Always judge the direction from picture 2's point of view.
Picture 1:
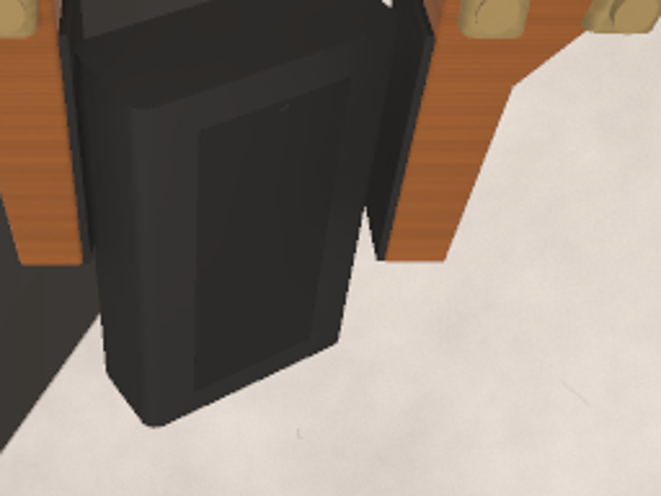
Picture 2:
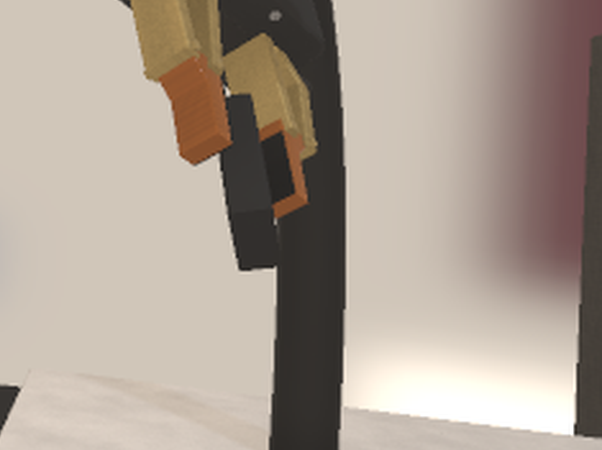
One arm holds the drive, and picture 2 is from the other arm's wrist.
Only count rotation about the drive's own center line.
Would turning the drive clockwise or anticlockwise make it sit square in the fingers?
anticlockwise
